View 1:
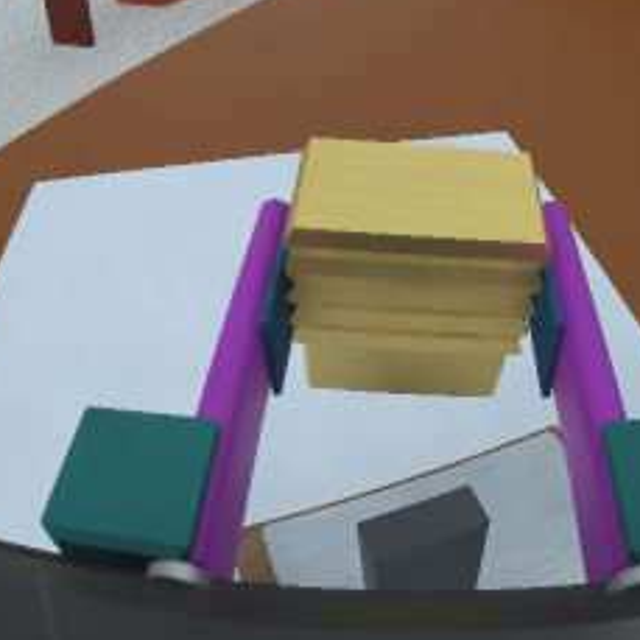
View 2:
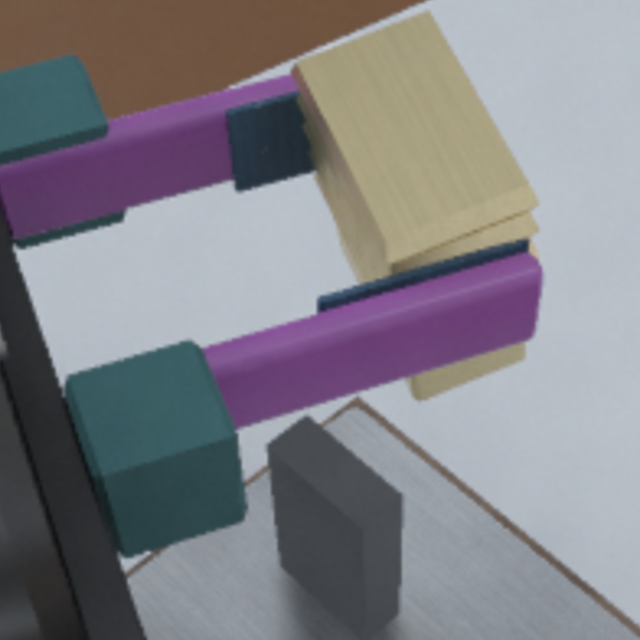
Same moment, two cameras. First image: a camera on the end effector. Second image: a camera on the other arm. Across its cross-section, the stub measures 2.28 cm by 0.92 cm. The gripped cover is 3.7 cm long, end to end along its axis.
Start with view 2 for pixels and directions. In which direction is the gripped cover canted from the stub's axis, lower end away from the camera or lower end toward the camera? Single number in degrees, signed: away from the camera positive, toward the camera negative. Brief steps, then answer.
If it were straight, the gripped cover would be seen about 43° from end-on
It's seen about 36° from end-on
Its top leans 43 - 36 = 7° toward the camera, so its lower end points away from the camera
=> +7
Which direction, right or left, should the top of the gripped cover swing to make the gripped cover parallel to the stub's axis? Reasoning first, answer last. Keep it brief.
Lower end at (430, 300)
30 mm back along its center line: (413, 160)
If it were straight, that would be at (438, 137)
The difference has a component of 25.4 px left
At about 7.84 px/mm, that's 25.4 / 7.84 = 3.2 mm
Its top leans asin(3.2 / 30) = 6° that way, so its lower end points right
=> right
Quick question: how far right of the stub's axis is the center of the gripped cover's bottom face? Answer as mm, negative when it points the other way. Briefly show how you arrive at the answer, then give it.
Lower end at (430, 300), stub at (333, 470)
Gap along the axis ≈ 28.2 mm
Pushed straight on, it lands at (425, 419)
Its miss has a component of 91.3 px right
Scale that way ≈ 6.16 px/mm
Offset = 91.3 / 6.16 = 14.8 mm
=> +14.8
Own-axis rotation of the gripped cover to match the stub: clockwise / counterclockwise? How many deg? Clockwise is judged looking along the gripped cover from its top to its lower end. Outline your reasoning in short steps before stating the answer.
Across its lower end, its midline runs from (375, 322) to (485, 278)
Matched to the stub, that would run from (388, 338) to (472, 262)
So it's rolled about 23° clockwise
=> counterclockwise, 23°
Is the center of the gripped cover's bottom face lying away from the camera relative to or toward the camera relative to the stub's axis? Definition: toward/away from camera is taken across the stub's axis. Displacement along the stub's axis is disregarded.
away
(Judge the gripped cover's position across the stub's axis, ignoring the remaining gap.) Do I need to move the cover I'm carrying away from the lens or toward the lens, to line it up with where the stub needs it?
I need to move it toward the lens.
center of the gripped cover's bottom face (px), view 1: (401, 351)
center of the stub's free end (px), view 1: (423, 522)
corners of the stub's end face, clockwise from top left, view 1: (356, 522), (469, 484), (490, 520), (373, 563)
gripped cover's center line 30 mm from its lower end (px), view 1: (416, 225)
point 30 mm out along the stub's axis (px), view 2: (328, 345)
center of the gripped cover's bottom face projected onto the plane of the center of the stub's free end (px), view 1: (402, 447)
